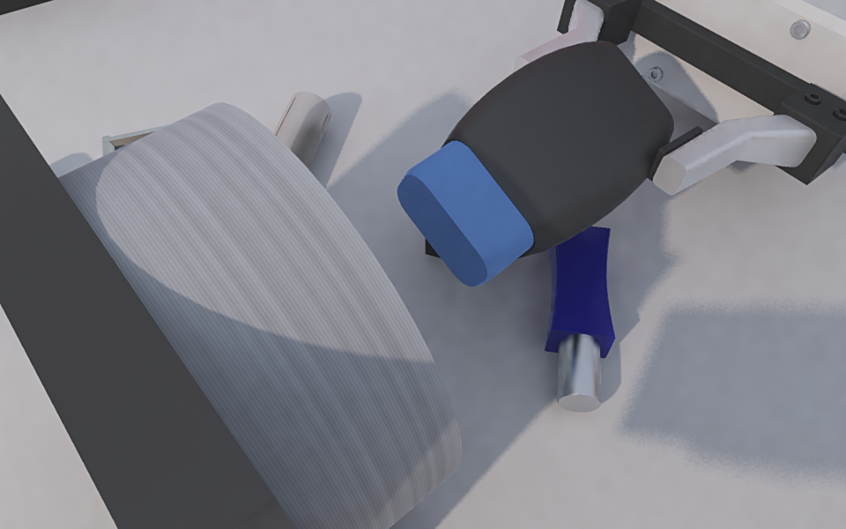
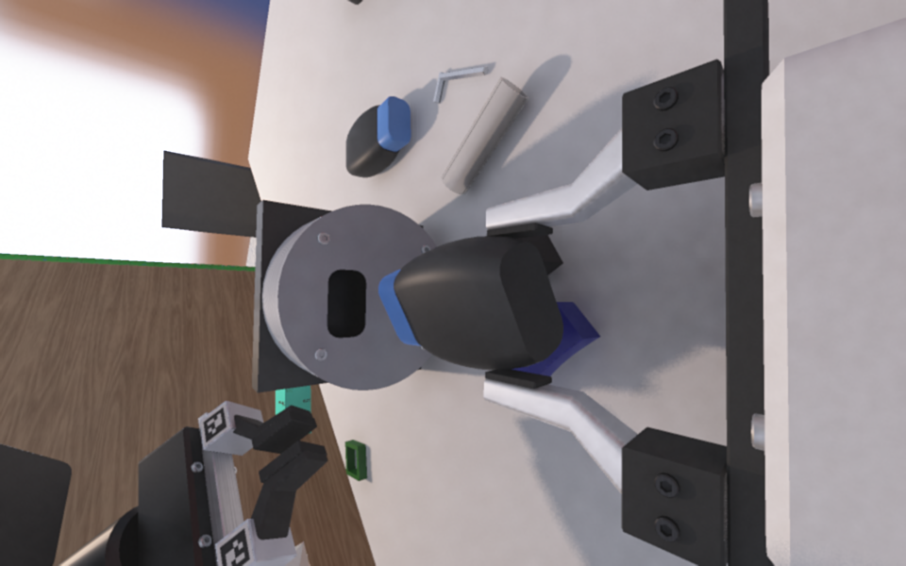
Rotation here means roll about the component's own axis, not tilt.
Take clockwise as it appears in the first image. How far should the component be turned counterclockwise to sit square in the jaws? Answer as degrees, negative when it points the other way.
+26
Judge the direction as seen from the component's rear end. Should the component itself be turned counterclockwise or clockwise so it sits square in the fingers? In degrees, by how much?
clockwise, 26°
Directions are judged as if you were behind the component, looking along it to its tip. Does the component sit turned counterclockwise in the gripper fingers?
yes
